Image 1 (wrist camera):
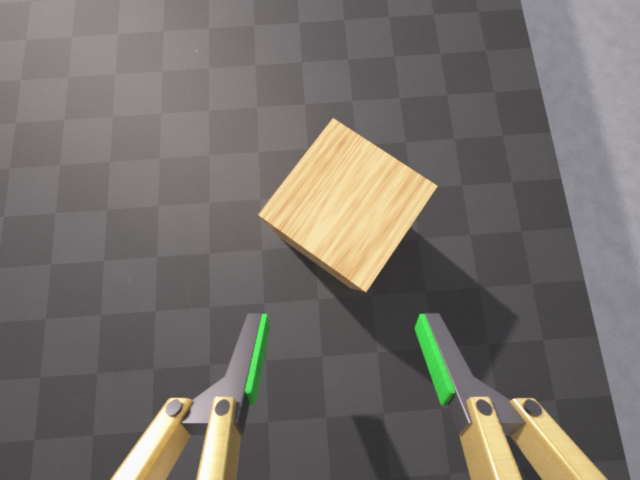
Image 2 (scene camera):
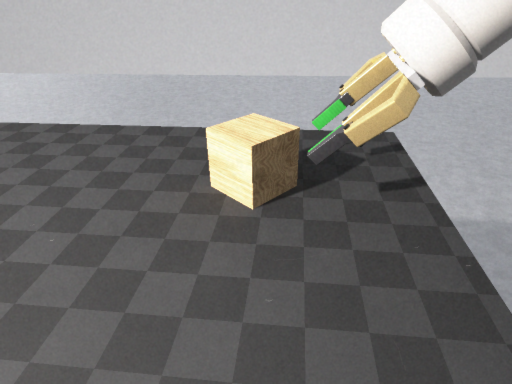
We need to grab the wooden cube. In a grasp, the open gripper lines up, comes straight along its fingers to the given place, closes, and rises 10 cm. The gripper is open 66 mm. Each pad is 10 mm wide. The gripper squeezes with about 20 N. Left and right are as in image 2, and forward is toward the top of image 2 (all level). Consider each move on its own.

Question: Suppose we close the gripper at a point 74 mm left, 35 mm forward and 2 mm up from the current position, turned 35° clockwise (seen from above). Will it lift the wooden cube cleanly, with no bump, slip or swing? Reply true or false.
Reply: true

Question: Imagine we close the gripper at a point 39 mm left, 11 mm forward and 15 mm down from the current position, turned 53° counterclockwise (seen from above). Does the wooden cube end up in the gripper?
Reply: No

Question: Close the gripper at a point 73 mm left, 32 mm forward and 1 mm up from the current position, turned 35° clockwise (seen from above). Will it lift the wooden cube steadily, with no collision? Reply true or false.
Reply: true

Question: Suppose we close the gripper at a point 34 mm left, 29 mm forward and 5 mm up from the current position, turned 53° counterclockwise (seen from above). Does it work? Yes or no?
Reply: Yes

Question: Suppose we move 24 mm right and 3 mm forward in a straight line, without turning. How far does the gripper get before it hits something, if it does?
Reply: All the way

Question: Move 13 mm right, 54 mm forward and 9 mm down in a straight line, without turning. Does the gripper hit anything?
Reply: No.

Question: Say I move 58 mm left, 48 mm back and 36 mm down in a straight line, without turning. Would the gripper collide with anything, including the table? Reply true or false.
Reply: true

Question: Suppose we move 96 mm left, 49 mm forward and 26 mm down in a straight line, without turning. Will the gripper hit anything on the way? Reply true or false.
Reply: true
